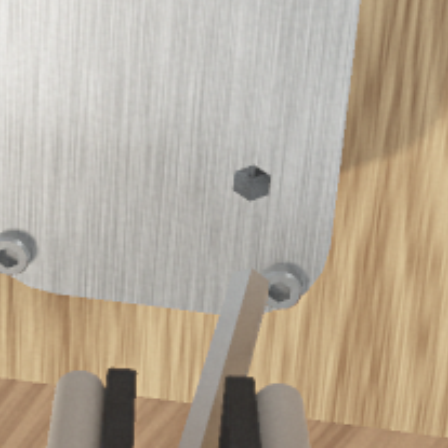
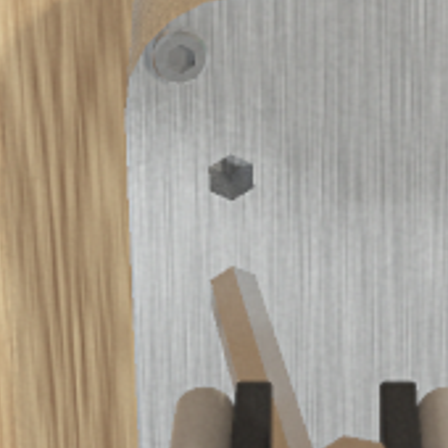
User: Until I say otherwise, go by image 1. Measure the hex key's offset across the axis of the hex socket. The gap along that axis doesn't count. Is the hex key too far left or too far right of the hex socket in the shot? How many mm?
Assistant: Right, 1 mm
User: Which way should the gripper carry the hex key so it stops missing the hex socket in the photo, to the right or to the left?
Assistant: It should carry it to the left.
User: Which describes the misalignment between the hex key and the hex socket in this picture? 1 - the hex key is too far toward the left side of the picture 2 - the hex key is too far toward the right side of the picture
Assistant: 2
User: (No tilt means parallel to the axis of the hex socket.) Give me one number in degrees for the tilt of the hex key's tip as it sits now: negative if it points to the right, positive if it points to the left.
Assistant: -7°
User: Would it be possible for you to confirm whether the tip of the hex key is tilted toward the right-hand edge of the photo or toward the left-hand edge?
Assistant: It is tilted toward the right-hand edge.
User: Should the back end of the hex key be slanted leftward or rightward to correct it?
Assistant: It should be slanted rightward.
